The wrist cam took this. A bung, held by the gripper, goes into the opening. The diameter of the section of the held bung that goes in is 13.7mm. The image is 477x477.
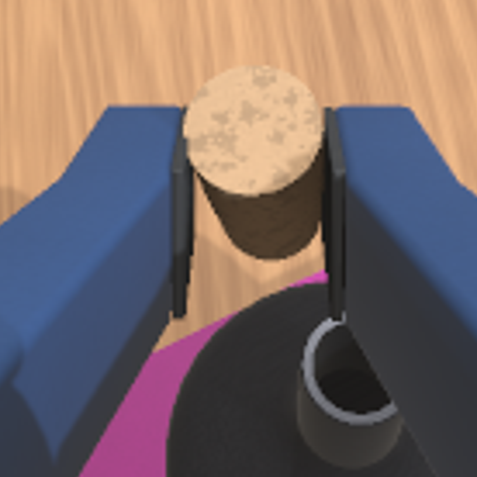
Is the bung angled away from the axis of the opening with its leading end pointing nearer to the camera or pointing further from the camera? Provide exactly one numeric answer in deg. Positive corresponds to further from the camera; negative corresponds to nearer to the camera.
4
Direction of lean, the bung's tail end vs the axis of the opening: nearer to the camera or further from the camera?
nearer
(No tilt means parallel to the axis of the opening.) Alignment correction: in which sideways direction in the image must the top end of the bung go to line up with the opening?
Right
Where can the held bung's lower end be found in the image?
(271, 211)
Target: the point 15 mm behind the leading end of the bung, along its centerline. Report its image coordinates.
(260, 163)
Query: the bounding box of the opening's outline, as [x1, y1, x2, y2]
[312, 320, 404, 414]
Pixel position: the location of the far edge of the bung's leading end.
(277, 163)
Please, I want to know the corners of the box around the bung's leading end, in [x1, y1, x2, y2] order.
[221, 163, 321, 260]
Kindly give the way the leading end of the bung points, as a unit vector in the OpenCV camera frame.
[0.12, 0.55, 0.83]
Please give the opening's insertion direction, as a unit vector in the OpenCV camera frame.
[0.03, 0.60, 0.80]
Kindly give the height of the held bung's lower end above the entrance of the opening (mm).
58.4 mm
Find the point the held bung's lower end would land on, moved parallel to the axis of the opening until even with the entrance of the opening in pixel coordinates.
(268, 362)
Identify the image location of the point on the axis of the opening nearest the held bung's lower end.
(388, 215)
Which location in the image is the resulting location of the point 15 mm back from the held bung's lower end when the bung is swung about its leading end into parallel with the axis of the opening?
(272, 156)
